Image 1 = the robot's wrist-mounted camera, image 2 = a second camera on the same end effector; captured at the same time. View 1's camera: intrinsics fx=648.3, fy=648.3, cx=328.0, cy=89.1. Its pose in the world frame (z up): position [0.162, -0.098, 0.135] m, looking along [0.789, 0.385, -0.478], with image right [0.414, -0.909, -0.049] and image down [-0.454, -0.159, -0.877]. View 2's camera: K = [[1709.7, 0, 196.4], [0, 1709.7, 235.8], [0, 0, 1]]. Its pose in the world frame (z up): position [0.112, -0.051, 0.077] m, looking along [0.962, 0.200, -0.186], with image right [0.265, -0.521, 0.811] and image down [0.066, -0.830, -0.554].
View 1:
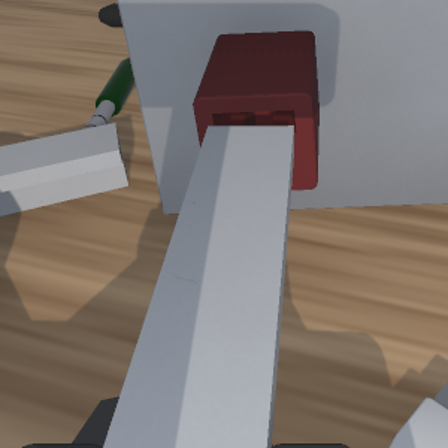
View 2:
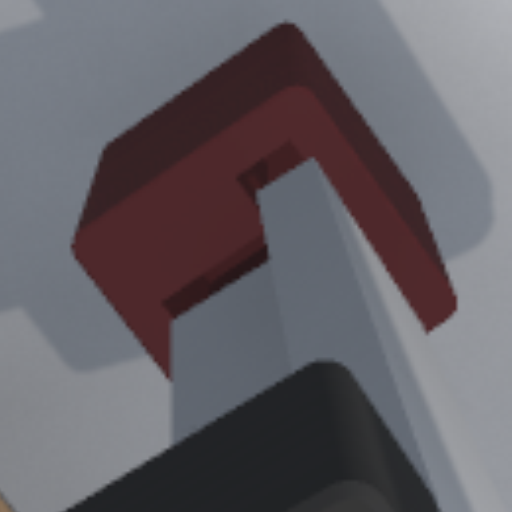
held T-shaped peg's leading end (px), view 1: [253, 162]
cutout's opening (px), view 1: [257, 146]
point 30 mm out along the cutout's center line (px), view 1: [242, 230]
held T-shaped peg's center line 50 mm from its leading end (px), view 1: [222, 334]
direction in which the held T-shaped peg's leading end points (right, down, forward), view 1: [-0.01, -0.44, 0.90]
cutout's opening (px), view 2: [264, 276]
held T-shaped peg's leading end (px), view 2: [279, 297]
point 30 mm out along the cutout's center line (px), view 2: [269, 393]
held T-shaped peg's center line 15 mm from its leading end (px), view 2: [290, 353]
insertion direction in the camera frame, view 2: [0.03, -0.28, 0.96]
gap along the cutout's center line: 8.7 mm
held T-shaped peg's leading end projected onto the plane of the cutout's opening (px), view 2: [277, 268]
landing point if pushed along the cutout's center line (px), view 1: [256, 141]
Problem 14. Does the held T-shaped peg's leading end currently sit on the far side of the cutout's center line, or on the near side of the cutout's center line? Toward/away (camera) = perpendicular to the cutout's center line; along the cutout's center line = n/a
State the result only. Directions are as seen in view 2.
near side
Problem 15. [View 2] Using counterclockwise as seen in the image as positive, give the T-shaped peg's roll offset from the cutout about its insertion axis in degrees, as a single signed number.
-2.8
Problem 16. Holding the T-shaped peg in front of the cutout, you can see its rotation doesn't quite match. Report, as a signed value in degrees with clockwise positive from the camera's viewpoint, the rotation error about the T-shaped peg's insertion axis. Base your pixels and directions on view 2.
+2.8 degrees
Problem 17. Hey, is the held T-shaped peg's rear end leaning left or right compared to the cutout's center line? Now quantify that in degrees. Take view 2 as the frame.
right, 2.4°
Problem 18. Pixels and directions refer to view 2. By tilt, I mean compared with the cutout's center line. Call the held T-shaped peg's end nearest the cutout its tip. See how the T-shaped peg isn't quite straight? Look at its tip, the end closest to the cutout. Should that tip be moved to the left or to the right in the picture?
Right
